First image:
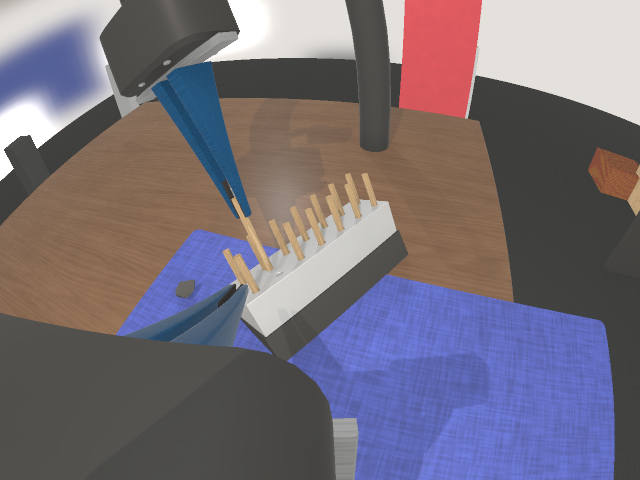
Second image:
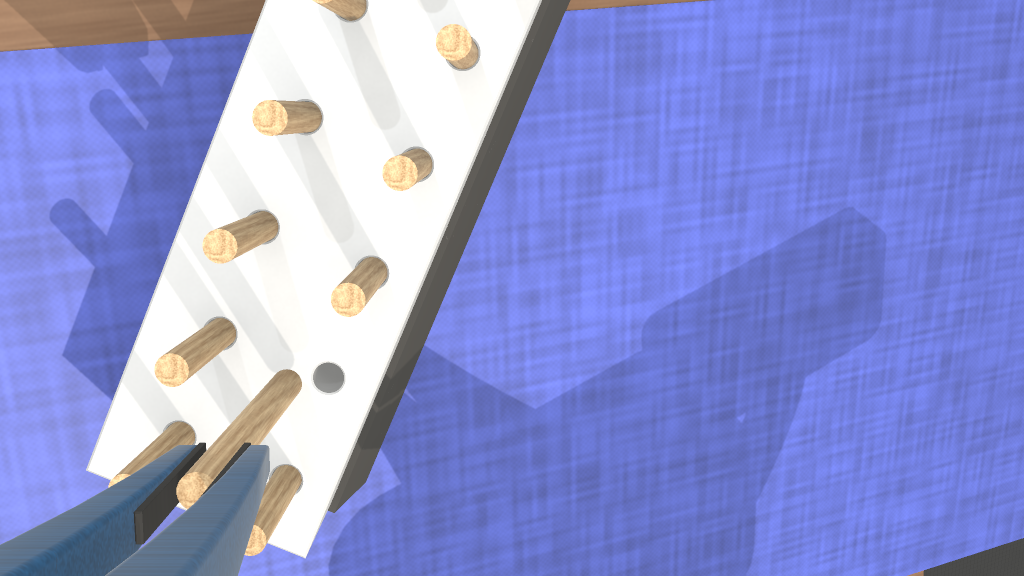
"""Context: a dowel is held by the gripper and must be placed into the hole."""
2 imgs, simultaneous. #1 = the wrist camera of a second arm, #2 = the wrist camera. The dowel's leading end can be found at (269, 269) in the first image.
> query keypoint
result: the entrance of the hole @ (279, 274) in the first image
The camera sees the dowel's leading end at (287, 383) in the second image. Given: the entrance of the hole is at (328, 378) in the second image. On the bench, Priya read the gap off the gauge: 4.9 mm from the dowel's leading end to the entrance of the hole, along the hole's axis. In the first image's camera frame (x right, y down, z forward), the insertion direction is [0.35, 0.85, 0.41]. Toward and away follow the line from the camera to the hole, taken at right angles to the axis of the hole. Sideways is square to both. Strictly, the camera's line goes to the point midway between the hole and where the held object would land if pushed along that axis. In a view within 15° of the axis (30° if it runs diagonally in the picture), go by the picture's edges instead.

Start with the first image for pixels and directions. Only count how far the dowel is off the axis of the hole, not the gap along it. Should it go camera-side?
Yes.
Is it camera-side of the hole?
No.
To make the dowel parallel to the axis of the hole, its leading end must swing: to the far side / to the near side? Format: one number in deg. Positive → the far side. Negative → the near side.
0
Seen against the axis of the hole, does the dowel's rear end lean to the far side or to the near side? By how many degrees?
0°
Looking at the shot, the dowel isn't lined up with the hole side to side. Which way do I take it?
Right
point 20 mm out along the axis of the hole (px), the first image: (269, 253)
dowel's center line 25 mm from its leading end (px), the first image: (256, 243)
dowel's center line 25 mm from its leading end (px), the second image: (259, 417)
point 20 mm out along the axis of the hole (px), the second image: (311, 403)
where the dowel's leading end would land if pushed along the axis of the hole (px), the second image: (291, 378)
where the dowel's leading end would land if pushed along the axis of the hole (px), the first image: (272, 274)
